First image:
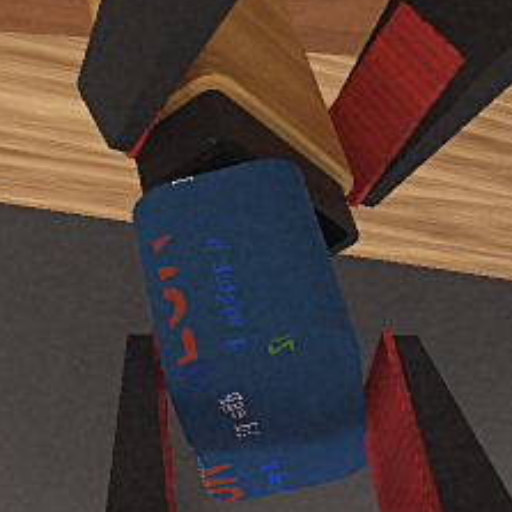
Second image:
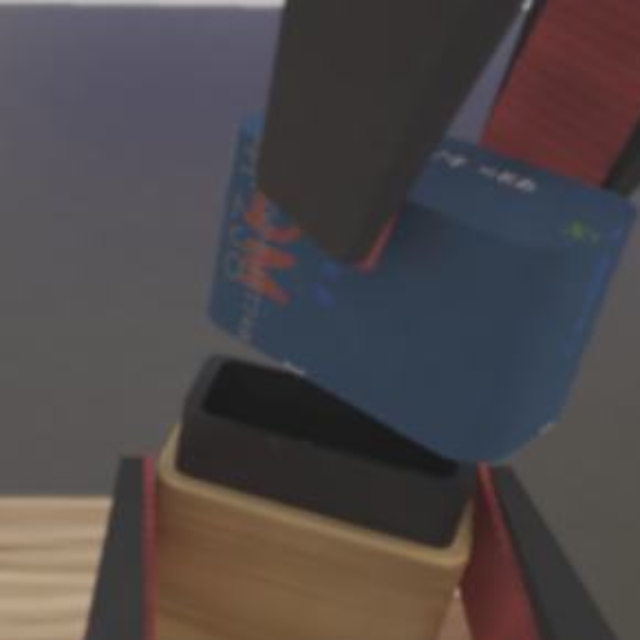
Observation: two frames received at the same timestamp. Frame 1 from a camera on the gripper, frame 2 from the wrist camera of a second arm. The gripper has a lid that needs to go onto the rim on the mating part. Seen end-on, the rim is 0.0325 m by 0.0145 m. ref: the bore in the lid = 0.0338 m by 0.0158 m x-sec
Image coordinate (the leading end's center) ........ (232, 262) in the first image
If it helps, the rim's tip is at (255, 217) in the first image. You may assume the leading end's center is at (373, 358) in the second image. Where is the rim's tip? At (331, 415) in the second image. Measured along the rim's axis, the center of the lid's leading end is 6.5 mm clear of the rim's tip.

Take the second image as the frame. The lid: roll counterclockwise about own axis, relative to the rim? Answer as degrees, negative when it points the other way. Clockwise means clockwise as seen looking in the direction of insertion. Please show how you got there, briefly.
Across its leading end, its midline runs from (245, 290) to (529, 442)
Matched to the rim, that would run from (209, 317) to (551, 402)
So it's rolled about 28° clockwise
Answer: -28

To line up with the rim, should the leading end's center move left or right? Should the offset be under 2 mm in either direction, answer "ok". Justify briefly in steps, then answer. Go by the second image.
Leading end at (373, 358), rim at (331, 415)
Gap along the axis ≈ 6.5 mm
Pushed straight on, it lands at (360, 405)
Its miss has a component of 25.6 px right
Scale that way ≈ 8.92 px/mm
Offset = 25.6 / 8.92 = 2.9 mm
Answer: Left

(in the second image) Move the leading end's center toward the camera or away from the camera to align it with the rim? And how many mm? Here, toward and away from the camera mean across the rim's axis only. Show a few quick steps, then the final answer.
The second image: leading end at (373, 358), rim at (331, 415)
The first image: leading end at (232, 262), rim at (255, 217)
Let g be the gap along the axis, d the offset away from the second image's camera, and s the offset to the right in the second image
s ≈ 2.9 mm
In the second image it looks 7.4 mm out along the axis: 0.84 g + 0.54 d - 0.01 s = 7.4
In the first image it looks -4.5 mm across the axis (right is positive): -0.9 d - 0.44 s = -4.5
Solving: g = 6.5 mm, d = 3.6 mm
Answer: Toward, 3.6 mm

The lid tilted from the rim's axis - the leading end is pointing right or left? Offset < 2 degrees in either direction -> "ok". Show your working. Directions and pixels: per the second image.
Leading end at (373, 358)
20 mm back along its center line: (417, 194)
If it were straight, that would be at (417, 194)
The difference has a component of 0.0 px right
At about 10.04 px/mm, that's 0.0 / 10.04 = 0.0 mm
Its rear end leans asin(0.0 / 20) = 0° that way
Answer: ok

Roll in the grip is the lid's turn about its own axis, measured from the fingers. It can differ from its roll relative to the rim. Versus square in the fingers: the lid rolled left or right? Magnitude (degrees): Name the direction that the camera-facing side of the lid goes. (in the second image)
Right, 15 degrees
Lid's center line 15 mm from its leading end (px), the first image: (258, 362)
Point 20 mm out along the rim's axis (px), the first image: (293, 345)
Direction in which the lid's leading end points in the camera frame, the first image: [-0.11, -0.77, 0.63]
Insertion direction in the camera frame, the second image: [-0.08, 0.85, 0.52]
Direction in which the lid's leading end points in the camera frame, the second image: [-0.08, 0.85, 0.52]
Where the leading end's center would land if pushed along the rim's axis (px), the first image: (221, 222)
